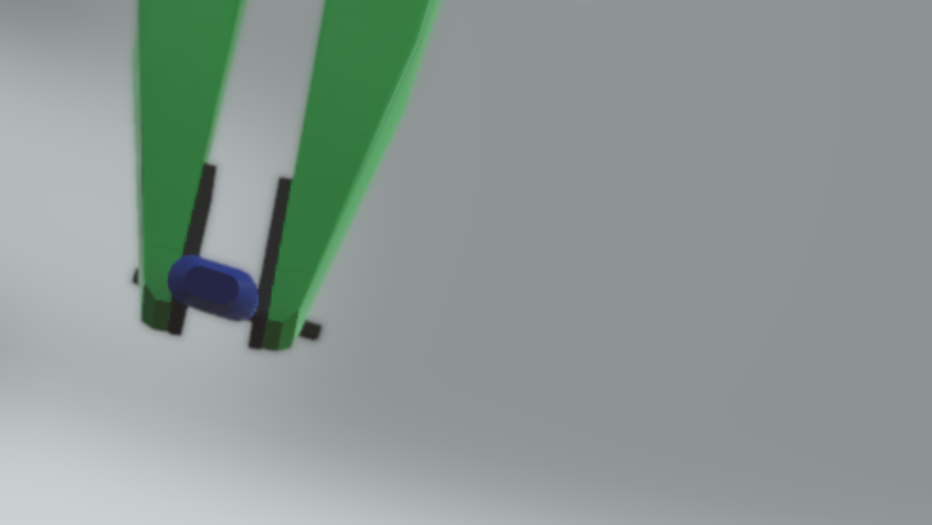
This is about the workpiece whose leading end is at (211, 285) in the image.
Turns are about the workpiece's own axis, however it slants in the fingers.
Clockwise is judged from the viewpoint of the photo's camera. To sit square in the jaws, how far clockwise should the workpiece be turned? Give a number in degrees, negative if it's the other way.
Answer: -7
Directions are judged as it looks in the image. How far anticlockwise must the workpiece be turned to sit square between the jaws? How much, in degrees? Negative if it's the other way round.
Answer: 7
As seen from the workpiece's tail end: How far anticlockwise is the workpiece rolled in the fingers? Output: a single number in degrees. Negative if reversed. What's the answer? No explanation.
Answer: 7
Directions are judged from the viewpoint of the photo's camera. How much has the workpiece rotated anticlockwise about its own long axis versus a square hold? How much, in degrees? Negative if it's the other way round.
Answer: -7
